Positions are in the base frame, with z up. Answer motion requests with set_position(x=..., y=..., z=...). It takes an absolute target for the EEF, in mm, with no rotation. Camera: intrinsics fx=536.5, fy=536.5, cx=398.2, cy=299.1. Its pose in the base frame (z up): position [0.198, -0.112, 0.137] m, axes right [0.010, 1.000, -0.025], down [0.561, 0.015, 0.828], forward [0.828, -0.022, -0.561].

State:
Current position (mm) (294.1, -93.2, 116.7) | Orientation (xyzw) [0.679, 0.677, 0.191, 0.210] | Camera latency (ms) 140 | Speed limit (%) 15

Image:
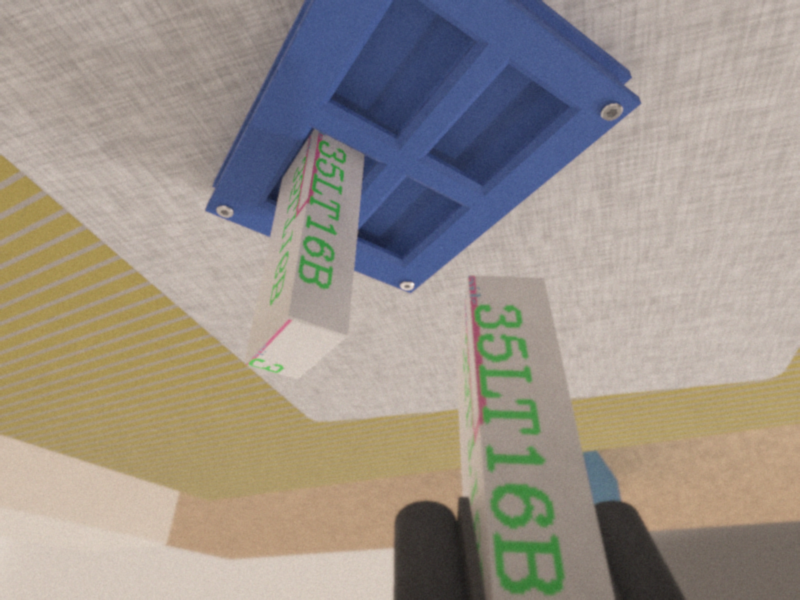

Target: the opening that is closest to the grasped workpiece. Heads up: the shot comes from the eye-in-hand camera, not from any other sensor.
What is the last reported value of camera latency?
140 ms

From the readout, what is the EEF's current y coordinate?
-93.2 mm
